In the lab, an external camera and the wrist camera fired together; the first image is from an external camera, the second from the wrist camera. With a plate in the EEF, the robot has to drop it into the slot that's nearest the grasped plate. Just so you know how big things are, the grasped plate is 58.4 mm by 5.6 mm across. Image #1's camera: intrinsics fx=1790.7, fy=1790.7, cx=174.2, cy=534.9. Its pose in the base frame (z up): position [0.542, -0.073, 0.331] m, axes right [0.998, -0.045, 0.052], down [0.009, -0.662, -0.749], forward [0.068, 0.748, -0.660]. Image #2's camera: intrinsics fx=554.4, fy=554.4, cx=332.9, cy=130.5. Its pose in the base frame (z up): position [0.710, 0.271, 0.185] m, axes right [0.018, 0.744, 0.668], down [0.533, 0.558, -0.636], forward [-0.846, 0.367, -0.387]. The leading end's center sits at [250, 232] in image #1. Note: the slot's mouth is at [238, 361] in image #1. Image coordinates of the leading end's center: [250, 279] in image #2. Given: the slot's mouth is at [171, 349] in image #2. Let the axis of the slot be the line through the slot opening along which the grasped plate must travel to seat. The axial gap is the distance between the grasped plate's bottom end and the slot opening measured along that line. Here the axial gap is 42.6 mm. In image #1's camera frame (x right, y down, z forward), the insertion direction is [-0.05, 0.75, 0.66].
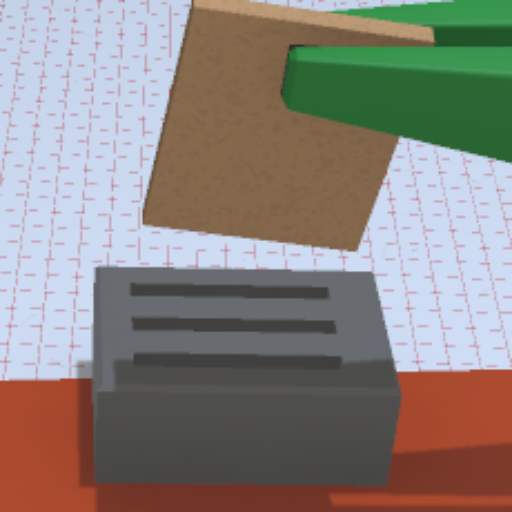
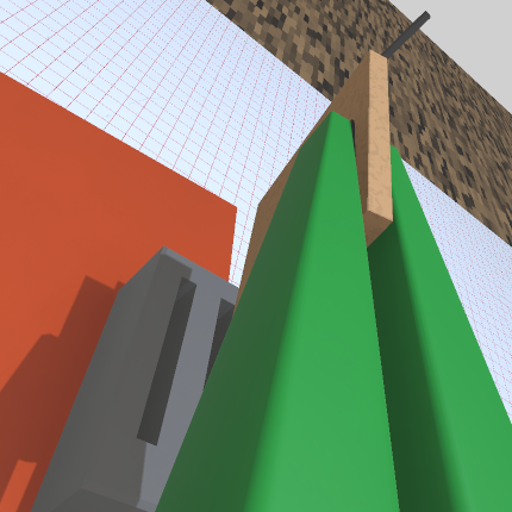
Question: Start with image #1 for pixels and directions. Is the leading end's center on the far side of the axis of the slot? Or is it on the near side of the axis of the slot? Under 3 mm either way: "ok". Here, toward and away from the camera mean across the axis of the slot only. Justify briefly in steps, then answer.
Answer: Image #1: leading end at [250, 232], slot at [238, 361]
Image #2: leading end at [250, 279], slot at [171, 349]
Let g be the gap along the axis, d the offset away from image #1's camera, and s the offset to the right in image #1
s ≈ -0.2 mm
In image #1 it looks 34.4 mm out along the axis: 0.81 g + 0.58 d = 34.4
In image #2 it looks -0.4 mm across the axis (down is positive): 0.92 d + 0.39 s = -0.4
Solving: g = 42.7 mm, d = -0.4 mm
So: ok
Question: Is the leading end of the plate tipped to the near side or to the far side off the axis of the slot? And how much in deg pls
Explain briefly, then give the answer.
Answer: If it were straight, the plate would be seen about 58° from end-on
It's seen about 48° from end-on
Its tail end leans 58 - 48 = 10° to the near side, so its leading end points to the far side
So: far side, 10°
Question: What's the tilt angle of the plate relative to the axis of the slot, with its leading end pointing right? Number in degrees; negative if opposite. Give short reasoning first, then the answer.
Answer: Leading end at [250, 232]
50 mm back along its center line: [294, 84]
If it were straight, that would be at [266, 58]
The difference has a component of 30.8 px right
At about 4.05 px/mm, that's 30.8 / 4.05 = 7.6 mm
Its tail end leans asin(7.6 / 50) = 9° that way, so its leading end points left
So: -9
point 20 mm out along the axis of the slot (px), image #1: [244, 302]
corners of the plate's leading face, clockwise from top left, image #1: [142, 211], [354, 238], [356, 252], [142, 225]
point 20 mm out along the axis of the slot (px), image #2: [206, 318]
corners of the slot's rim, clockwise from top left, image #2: [182, 276], [196, 284], [156, 446], [136, 437]
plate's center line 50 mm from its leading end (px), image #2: [334, 174]
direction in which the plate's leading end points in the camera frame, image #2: [-0.50, 0.66, 0.56]
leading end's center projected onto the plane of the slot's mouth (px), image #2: [170, 348]
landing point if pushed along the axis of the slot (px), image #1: [238, 361]
